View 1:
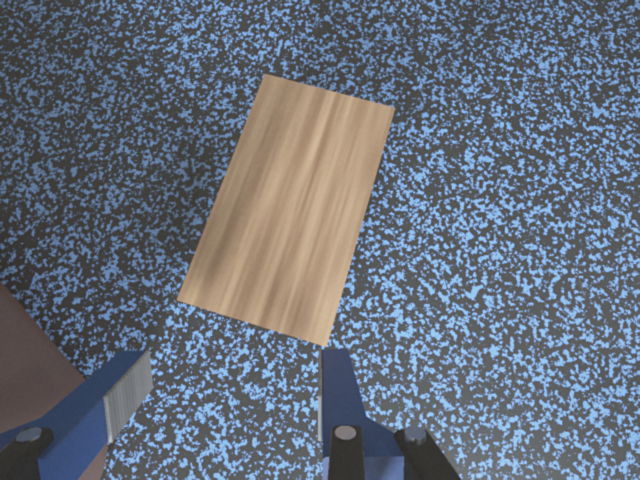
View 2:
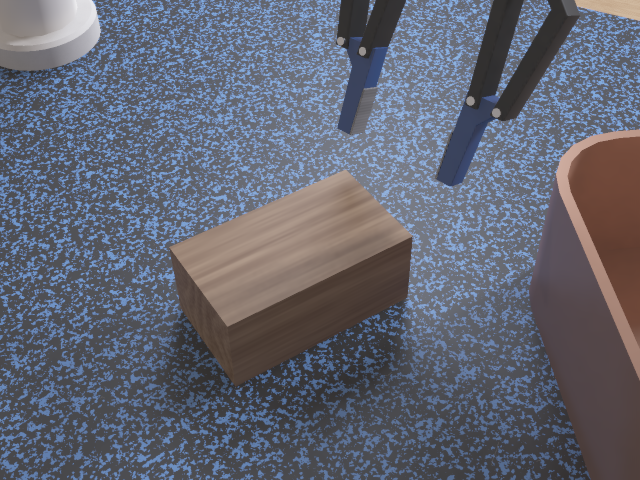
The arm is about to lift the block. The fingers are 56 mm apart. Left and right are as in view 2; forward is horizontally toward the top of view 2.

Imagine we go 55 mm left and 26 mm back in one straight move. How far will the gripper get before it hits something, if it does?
All the way
